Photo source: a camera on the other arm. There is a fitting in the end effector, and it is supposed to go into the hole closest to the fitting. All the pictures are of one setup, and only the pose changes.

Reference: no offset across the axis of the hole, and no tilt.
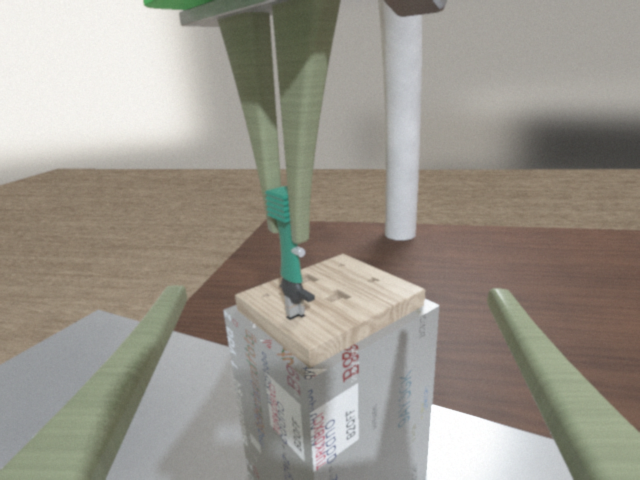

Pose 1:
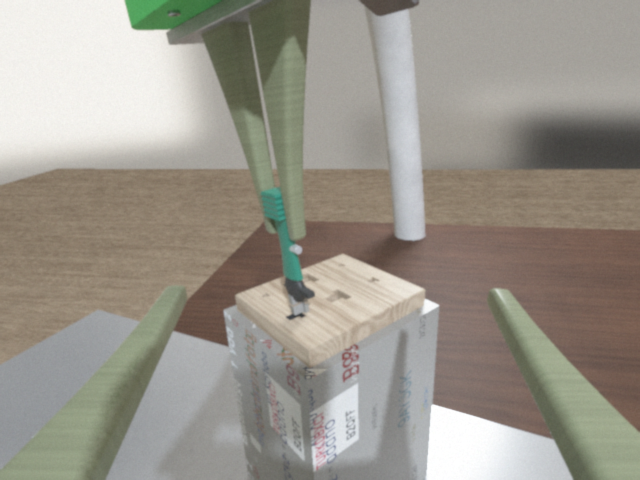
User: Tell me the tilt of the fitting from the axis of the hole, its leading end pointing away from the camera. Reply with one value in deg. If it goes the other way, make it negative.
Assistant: -2.6
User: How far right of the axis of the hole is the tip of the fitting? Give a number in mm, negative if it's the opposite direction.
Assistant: 2.6
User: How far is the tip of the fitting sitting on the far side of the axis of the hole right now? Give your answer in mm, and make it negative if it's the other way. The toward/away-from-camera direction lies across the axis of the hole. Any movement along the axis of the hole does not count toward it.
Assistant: 2.4
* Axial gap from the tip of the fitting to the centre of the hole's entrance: 0.5 mm

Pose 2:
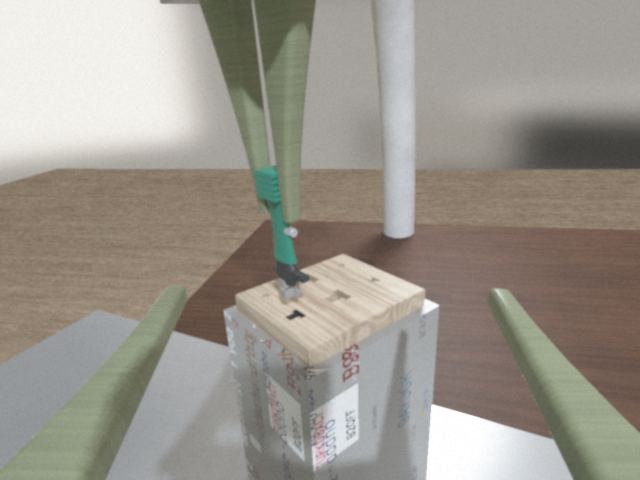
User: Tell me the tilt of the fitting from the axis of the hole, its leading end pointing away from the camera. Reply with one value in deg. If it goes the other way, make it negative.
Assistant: 1.4
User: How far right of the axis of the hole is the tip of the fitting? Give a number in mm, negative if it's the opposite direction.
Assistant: -1.4
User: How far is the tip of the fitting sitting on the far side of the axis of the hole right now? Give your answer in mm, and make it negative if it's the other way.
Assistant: 0.6
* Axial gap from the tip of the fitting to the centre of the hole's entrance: 10.8 mm

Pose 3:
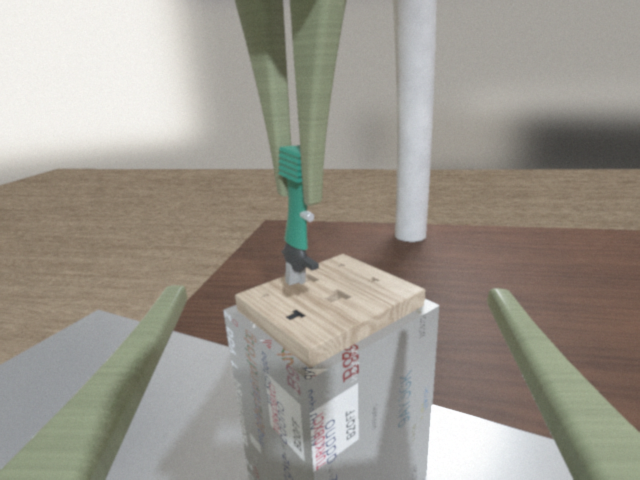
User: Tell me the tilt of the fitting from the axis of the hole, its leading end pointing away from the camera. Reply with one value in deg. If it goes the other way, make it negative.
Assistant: 2.4
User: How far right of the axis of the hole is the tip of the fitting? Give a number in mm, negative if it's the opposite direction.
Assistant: 1.0
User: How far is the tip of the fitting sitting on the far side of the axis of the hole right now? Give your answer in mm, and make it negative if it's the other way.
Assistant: -3.2
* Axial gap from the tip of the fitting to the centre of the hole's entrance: 19.9 mm

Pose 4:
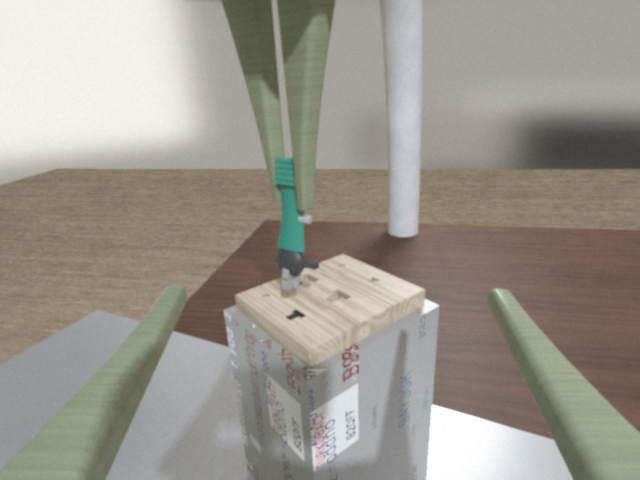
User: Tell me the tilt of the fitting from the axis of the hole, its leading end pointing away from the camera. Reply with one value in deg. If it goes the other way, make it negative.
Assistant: -6.6
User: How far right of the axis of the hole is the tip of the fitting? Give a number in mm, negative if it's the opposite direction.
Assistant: -1.5
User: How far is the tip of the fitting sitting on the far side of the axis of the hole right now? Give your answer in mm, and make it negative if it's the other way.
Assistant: 3.6
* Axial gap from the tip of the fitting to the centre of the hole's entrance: 13.5 mm

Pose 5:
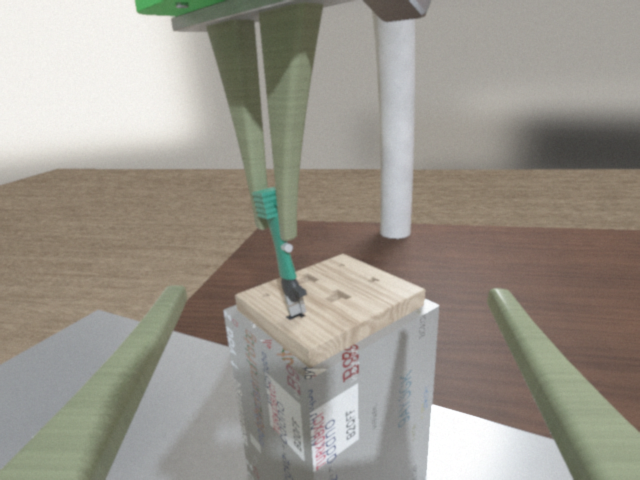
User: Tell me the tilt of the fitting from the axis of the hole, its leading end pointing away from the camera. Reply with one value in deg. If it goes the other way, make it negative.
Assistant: -7.8
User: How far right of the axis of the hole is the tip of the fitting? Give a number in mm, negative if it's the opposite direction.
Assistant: 1.2
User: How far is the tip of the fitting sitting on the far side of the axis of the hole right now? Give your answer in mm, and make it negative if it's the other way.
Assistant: 1.3
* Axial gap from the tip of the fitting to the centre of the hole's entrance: 0.7 mm

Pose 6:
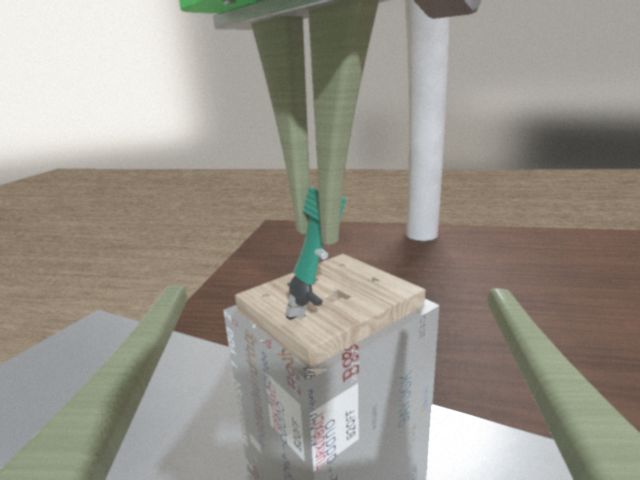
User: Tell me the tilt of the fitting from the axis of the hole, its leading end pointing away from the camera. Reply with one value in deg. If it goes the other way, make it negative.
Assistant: -4.6
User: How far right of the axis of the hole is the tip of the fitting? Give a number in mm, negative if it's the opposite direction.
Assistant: -0.6
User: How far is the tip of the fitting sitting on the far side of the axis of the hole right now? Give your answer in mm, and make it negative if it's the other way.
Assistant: -2.2
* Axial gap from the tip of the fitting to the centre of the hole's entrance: 1.8 mm

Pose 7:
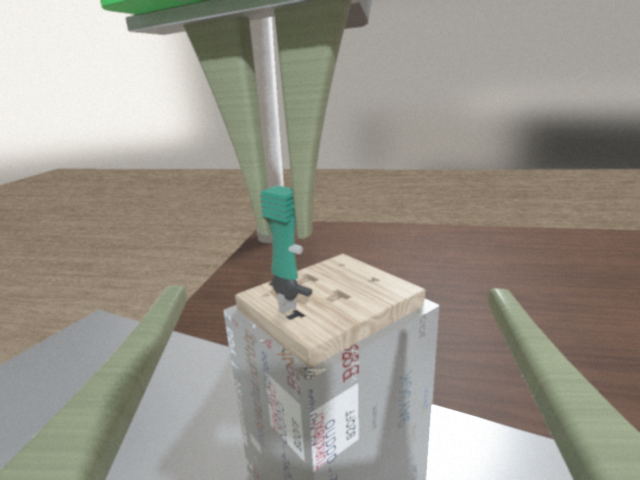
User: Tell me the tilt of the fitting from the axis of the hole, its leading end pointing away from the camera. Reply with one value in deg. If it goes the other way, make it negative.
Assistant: 2.7
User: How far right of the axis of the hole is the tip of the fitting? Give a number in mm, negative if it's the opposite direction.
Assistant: -3.7
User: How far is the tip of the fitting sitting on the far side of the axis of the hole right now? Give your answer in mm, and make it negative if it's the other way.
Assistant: 5.4
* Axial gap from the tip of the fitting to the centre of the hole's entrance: 0.8 mm
